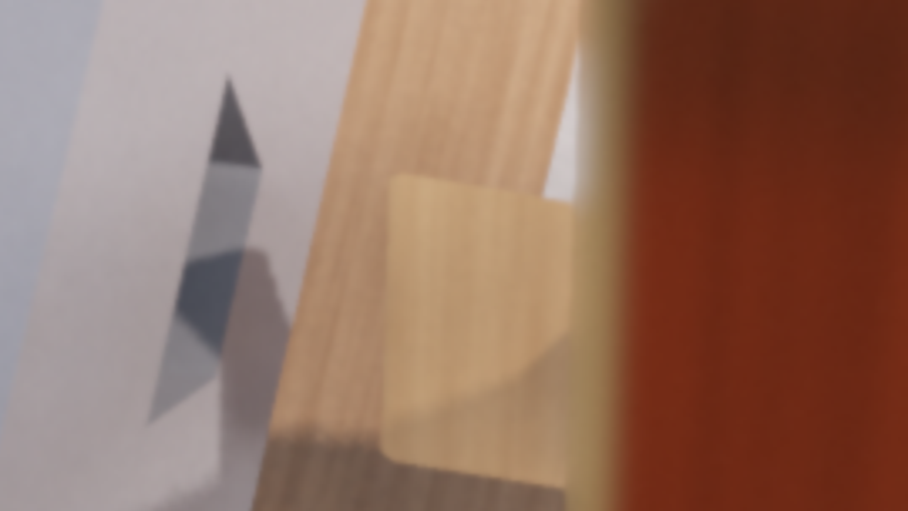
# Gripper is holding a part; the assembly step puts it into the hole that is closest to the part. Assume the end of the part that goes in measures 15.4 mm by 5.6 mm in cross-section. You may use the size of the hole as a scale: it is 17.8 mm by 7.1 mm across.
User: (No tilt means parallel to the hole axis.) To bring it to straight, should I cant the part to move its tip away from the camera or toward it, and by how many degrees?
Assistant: Tip away from the camera, 2°
